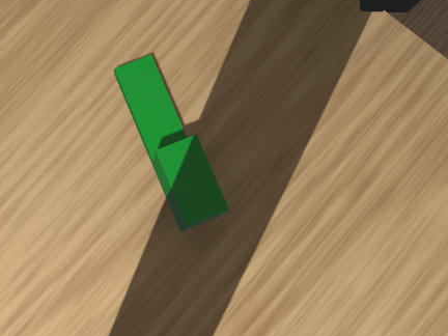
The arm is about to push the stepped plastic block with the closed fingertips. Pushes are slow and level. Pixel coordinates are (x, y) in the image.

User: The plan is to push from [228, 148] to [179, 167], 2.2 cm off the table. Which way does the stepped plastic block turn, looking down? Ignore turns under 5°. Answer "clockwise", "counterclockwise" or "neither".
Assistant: clockwise
